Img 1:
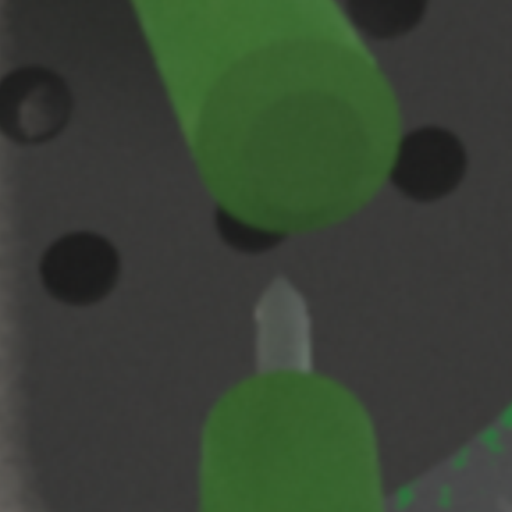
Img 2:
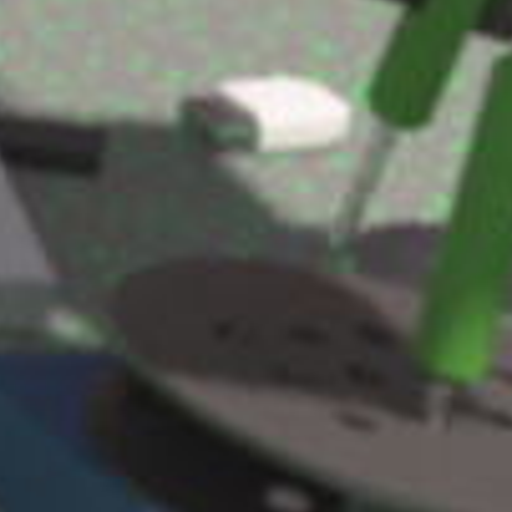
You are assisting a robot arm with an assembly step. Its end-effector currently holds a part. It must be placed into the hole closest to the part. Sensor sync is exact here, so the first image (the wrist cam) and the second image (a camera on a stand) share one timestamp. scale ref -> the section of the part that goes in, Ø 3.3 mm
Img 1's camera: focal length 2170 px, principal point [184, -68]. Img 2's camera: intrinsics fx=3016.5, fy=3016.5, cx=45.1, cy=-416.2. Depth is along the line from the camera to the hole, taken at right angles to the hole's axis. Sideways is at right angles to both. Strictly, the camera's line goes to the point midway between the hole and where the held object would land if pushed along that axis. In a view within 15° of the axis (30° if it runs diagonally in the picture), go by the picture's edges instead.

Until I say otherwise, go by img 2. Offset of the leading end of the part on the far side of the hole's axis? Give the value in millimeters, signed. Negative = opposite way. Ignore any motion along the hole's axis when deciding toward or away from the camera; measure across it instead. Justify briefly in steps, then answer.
Img 2: leading end at [332, 256], hole at [305, 334]
Img 1: leading end at [279, 278], hole at [255, 216]
Let g be the gap along the axis, d the offset away from img 2's camera, and s the offset to the right in img 2
s ≈ 0.7 mm
In img 2 it looks 11.5 mm out along the axis: 0.95 g + 0.3 d = 11.5
In img 1 it looks -0.1 mm across the axis (right is positive): -0.79 d - 0.61 s = -0.1
Solving: g = 12.2 mm, d = -0.4 mm
So: -0.4

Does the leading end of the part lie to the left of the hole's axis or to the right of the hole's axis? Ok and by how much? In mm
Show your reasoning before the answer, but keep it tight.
Leading end at [332, 256], hole at [305, 334]
Gap along the axis ≈ 12.2 mm
Pushed straight in, it lands at [309, 337]
Its miss has a component of 4.8 px to the right
Scale that way ≈ 7.06 px/mm
Offset = 4.8 / 7.06 = 0.7 mm
So: 0.7 mm right

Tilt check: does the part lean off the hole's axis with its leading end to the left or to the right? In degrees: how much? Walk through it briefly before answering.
Leading end at [332, 256]
30 mm back along its center line: [416, 65]
If it were straight, that would be at [389, 58]
The difference has a component of 28.6 px to the right
At about 7.12 px/mm, that's 28.6 / 7.12 = 4.0 mm
Its rear end leans asin(4.0 / 30) = 8° that way, so its leading end points to the left
So: 8 deg left
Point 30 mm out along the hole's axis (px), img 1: [338, 410]
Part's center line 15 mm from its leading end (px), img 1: [285, 382]
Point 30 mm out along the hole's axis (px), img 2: [361, 137]
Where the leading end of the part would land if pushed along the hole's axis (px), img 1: [249, 208]

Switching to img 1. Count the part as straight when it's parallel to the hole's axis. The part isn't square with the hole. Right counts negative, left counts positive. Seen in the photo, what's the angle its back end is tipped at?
9°

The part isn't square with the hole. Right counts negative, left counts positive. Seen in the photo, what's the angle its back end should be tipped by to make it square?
-9°
